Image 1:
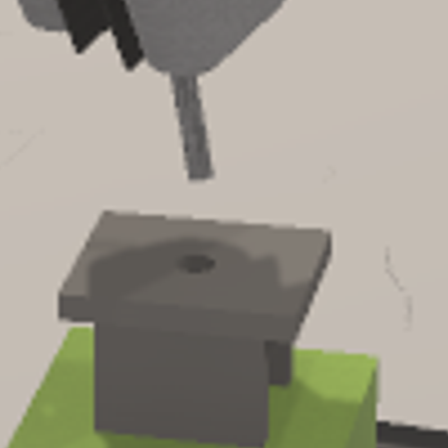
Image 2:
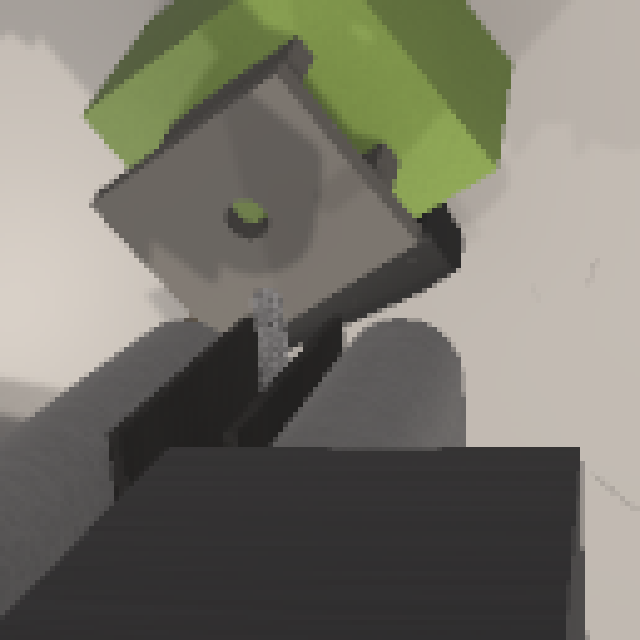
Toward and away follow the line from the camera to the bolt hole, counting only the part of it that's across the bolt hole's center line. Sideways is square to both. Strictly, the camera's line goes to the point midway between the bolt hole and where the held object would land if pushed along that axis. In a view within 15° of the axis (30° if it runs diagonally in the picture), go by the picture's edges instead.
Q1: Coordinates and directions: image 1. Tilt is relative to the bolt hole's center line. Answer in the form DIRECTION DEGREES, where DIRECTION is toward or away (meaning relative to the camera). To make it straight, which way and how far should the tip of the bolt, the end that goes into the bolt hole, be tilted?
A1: away 12
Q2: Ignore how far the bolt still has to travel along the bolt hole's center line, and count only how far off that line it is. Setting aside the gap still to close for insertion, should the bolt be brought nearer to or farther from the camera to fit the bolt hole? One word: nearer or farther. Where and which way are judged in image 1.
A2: nearer
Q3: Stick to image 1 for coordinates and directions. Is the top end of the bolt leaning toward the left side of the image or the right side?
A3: Left side
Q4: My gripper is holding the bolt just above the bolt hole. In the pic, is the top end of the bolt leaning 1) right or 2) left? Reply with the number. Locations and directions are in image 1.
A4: 2
